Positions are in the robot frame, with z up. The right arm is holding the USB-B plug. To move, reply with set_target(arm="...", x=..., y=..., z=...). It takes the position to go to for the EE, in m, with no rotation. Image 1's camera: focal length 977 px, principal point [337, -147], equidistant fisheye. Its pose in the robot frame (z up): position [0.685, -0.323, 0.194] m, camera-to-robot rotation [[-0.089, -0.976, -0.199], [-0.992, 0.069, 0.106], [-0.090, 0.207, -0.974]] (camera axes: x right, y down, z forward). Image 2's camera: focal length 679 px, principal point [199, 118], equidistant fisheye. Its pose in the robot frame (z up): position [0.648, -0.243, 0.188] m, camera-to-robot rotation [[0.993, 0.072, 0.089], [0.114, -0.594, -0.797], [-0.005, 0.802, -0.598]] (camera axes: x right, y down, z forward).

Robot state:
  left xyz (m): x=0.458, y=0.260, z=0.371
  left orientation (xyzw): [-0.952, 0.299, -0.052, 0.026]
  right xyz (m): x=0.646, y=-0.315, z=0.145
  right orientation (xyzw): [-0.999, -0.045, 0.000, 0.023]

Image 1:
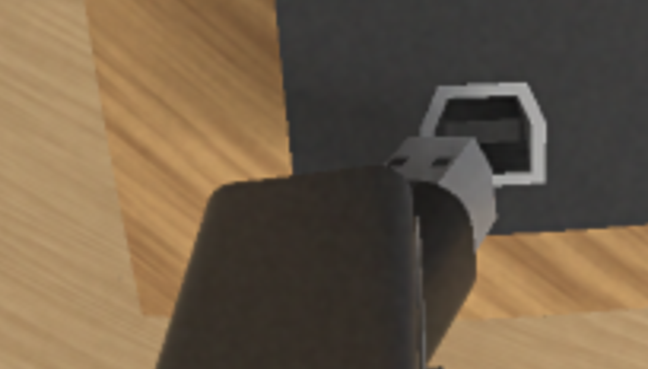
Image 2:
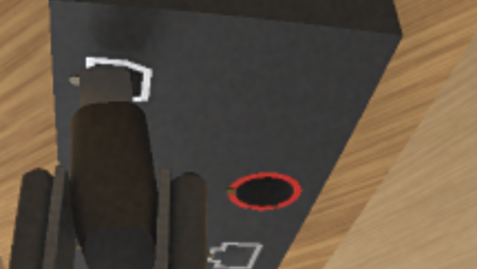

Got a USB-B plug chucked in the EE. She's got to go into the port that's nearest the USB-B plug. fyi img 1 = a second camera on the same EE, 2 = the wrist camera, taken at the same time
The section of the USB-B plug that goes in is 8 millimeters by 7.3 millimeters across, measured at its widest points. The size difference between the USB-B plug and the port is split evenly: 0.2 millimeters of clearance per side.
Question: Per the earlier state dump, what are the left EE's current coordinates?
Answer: x=0.458, y=0.260, z=0.371

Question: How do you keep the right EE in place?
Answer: set_target(arm="right", x=0.646, y=-0.315, z=0.145)
